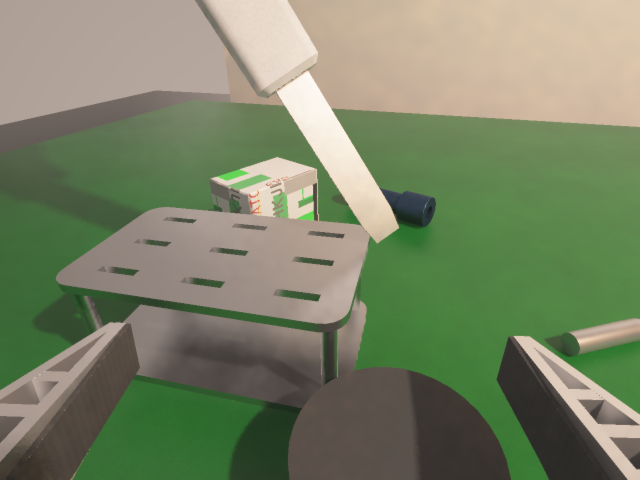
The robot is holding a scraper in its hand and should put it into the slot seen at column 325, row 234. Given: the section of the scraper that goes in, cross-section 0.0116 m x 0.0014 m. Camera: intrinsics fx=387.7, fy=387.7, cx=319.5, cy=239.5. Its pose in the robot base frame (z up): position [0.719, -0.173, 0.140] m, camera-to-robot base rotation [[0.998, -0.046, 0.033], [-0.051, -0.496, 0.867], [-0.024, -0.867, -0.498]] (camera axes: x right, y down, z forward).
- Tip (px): [387, 235]
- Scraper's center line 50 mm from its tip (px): [307, 106]
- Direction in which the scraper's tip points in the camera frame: [0.55, 0.80, 0.26]
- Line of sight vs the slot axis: 61°
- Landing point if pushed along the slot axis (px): [387, 242]

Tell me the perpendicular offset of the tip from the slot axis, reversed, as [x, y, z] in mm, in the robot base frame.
[-20.9, 7.7, 0.0]

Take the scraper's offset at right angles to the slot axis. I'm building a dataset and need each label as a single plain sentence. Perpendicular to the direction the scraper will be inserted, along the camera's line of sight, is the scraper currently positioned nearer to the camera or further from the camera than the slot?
It is positioned nearer to the camera.

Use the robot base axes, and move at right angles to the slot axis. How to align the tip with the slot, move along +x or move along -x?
-x

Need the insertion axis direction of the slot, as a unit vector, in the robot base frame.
[0.00, 0.00, -1.00]

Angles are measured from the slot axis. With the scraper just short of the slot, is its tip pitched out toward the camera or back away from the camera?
Out toward the camera

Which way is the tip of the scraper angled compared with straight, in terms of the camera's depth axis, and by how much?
Toward the camera, 8°

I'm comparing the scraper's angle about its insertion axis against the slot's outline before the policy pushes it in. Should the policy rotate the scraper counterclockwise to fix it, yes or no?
No.

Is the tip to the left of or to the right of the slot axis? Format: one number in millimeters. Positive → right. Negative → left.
21.8

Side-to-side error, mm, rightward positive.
21.8 mm

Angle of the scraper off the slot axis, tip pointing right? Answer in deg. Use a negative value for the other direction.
33

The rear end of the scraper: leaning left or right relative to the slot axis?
Left

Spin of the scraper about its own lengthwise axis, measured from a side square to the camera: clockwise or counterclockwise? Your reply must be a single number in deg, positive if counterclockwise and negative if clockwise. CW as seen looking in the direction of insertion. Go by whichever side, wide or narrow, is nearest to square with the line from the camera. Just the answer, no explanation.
12
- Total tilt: 33°
